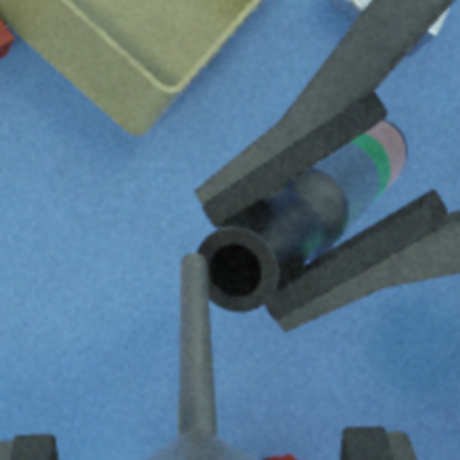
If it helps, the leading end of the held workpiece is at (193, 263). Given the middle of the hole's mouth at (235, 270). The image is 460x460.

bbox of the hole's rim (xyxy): [209, 243, 261, 297]
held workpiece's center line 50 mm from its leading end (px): (198, 447)
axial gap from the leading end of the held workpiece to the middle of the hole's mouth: 17.1 mm
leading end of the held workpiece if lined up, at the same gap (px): (206, 295)
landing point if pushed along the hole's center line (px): (222, 241)
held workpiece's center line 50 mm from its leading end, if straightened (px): (73, 354)

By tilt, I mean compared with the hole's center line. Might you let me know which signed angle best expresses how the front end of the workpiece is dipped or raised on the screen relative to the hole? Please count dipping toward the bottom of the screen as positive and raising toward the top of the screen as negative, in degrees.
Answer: -17°

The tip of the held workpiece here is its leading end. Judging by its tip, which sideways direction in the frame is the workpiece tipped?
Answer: Left

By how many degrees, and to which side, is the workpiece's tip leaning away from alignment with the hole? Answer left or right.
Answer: 21 degrees, left

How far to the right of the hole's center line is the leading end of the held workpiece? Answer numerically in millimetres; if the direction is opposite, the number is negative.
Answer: -2.8

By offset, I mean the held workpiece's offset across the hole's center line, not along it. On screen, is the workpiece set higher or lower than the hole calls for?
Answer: higher

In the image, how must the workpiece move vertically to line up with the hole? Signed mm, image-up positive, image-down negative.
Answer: -5.9 mm
